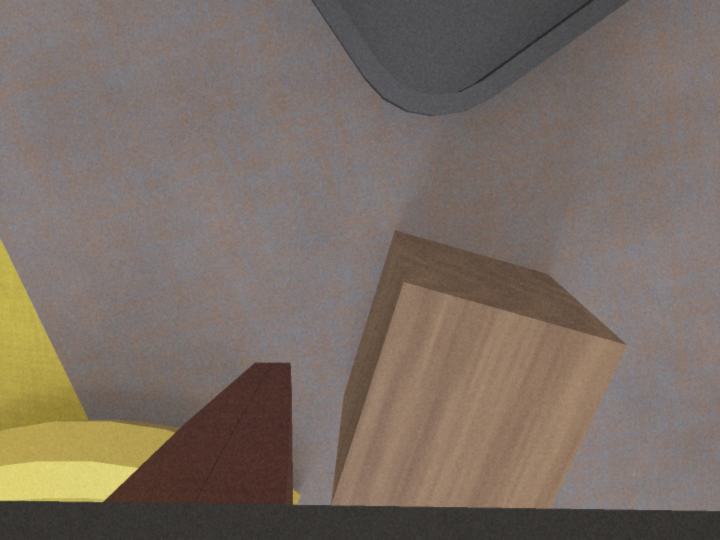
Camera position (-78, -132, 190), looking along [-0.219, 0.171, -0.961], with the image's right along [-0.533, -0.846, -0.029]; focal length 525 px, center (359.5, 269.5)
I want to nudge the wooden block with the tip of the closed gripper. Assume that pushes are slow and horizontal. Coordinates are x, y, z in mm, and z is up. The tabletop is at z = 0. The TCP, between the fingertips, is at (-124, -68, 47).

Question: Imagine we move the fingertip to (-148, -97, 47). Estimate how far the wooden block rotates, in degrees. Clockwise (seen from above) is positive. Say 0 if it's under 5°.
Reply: 0
